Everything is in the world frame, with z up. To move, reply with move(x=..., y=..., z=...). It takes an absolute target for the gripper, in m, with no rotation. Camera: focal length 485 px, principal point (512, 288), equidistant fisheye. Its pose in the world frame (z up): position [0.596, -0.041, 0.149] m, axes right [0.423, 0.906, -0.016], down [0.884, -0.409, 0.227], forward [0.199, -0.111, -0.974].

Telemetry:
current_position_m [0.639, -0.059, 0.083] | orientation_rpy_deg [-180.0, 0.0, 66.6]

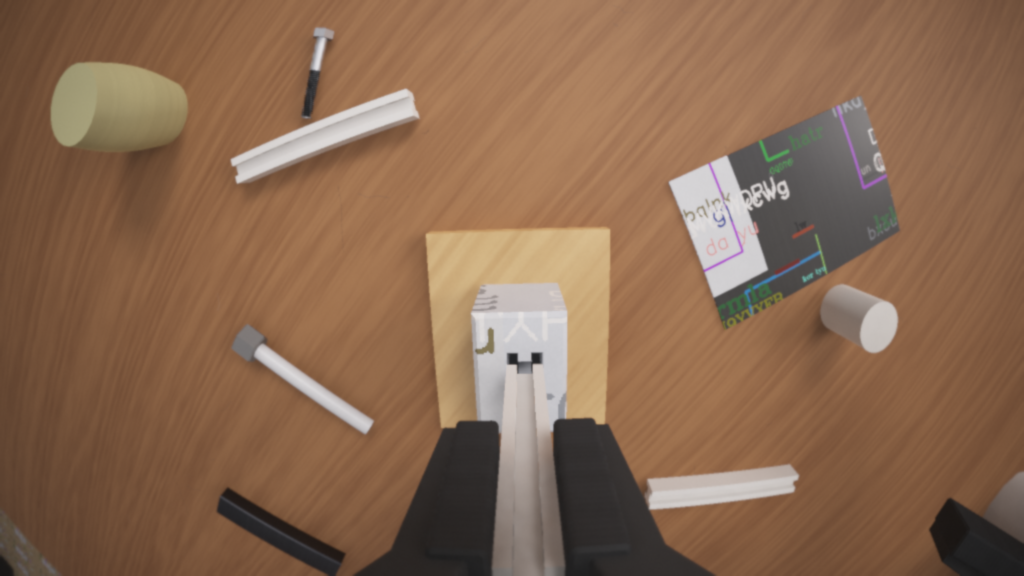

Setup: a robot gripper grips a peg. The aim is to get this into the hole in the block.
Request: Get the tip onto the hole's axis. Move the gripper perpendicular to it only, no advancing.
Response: move(x=0.639, y=-0.059, z=0.083)

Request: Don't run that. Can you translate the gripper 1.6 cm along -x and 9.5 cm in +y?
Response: move(x=0.623, y=0.036, z=0.083)

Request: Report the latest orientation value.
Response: [-180.0, 0.0, 66.6]
